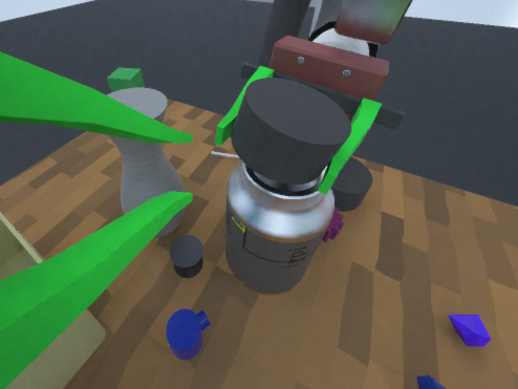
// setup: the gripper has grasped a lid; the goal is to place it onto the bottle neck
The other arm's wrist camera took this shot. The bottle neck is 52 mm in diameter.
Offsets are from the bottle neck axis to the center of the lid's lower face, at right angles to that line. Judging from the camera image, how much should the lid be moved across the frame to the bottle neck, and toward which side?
6.8 mm toward the right
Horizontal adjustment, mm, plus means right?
6.8 mm
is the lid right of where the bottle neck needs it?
no
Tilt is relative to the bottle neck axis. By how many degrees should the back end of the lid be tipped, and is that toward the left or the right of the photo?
13°, toward the left.
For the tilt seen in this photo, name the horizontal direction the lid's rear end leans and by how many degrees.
Right, 13°
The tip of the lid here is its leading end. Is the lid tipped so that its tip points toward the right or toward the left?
Its tip points toward the left.
